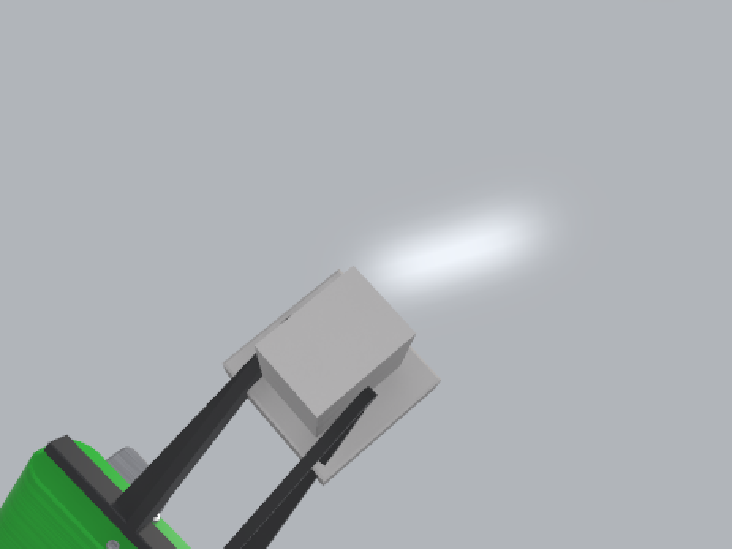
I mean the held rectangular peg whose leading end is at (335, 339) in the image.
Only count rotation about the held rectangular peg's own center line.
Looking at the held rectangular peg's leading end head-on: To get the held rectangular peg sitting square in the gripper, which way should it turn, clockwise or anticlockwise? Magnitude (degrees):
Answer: Anticlockwise, 5 deg
